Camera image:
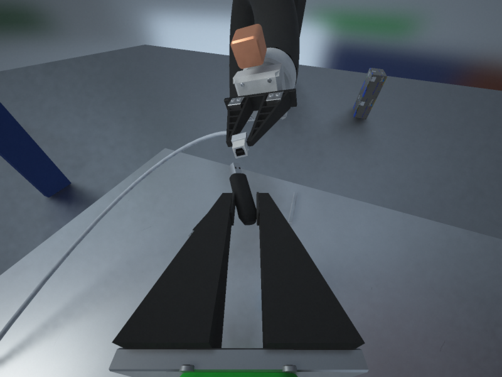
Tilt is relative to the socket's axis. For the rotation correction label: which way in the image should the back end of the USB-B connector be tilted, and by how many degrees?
Left, 17°

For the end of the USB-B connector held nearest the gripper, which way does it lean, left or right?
right

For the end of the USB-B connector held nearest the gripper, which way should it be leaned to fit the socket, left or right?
left

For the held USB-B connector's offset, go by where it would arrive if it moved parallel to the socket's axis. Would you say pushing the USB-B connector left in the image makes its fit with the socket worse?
Yes

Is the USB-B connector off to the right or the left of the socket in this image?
The left

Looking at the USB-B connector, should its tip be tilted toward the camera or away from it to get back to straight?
away

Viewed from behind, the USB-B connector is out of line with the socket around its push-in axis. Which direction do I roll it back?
Counterclockwise

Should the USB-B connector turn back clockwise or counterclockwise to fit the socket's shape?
counterclockwise
